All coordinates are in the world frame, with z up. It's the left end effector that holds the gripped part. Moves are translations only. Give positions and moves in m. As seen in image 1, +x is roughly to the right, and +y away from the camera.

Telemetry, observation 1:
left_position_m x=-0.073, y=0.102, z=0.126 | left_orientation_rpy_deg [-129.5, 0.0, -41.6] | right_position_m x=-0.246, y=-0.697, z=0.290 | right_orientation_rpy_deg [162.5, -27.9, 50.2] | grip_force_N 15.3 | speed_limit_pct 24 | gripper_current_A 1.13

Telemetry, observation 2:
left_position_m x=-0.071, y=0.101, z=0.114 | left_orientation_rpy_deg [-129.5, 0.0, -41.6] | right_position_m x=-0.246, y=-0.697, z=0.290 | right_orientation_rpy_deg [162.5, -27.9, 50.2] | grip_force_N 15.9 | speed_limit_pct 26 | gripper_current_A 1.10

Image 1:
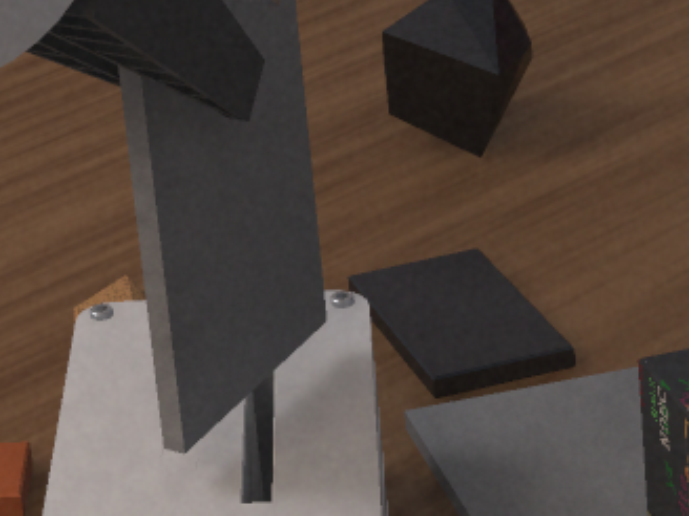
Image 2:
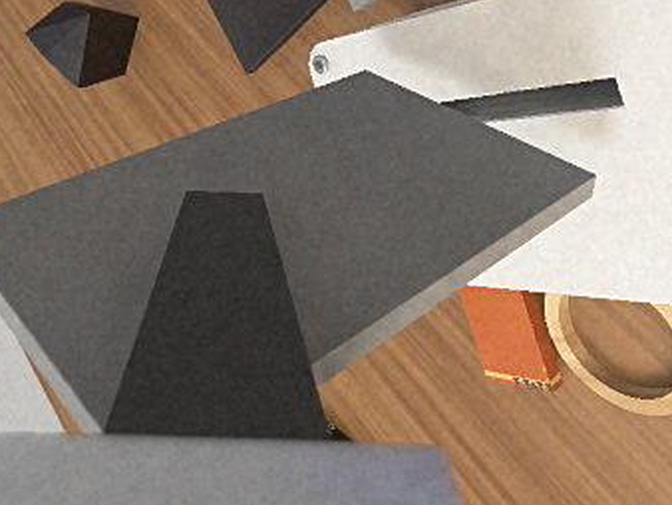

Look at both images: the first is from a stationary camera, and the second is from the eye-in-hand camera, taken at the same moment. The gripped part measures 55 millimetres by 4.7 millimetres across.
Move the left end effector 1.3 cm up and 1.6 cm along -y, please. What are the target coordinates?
x=-0.071, y=0.085, z=0.127

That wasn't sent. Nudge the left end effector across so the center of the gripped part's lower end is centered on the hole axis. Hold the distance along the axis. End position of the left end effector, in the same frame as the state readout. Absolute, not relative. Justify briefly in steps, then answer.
Now at x=-0.071, y=0.101, z=0.114
Move by x=0.001, y=-0.002, z=0.000
x: -0.071 + 0.001 = -0.070
y: 0.101 - 0.002 = 0.099
z: 0.114 + 0.000 = 0.114
So: x=-0.070, y=0.099, z=0.114

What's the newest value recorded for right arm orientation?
[162.5, -27.9, 50.2]
